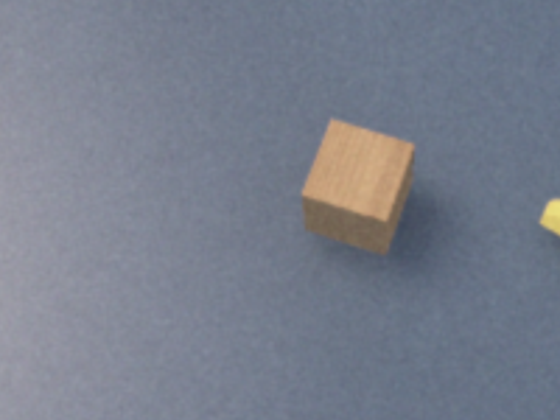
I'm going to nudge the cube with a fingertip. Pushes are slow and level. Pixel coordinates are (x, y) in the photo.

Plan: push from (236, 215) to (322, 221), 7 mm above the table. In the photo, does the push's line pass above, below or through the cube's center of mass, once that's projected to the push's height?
Below it

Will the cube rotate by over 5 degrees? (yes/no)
yes
